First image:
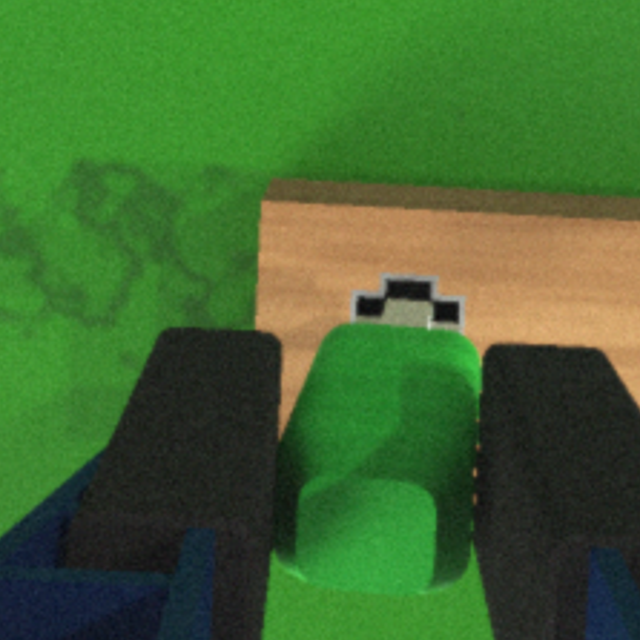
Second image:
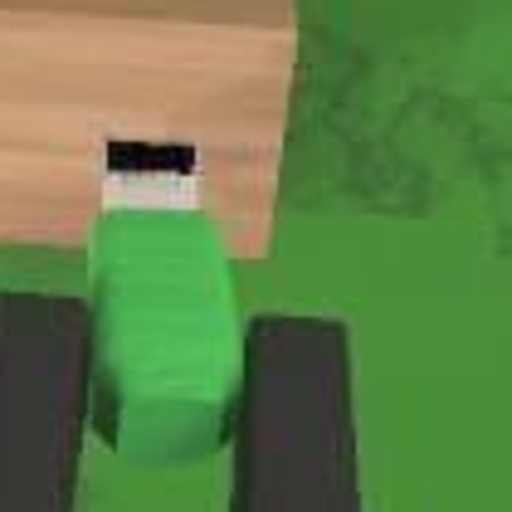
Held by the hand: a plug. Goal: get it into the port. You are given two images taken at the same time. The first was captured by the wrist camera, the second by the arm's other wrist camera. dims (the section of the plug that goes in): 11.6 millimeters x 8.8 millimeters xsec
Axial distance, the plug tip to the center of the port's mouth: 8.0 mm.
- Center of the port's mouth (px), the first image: (406, 328)
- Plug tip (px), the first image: (407, 348)
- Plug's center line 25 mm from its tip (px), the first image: (390, 425)
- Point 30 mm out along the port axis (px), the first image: (409, 410)
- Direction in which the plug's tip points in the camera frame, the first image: [0.12, -0.07, 0.99]
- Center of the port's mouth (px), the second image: (150, 165)
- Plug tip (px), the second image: (148, 194)
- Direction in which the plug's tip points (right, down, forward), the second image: [-0.03, -0.65, 0.76]
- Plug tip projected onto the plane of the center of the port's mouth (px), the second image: (150, 164)
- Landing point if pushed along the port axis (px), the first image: (406, 329)
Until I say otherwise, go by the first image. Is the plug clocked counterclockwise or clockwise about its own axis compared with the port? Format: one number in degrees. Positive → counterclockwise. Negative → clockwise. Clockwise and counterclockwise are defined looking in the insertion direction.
0
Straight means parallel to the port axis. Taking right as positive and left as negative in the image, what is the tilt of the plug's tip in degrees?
4°
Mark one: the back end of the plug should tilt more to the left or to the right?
right
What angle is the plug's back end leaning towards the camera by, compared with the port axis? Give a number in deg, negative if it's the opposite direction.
-1
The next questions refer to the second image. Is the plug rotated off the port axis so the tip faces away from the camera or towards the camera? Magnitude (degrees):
1° away
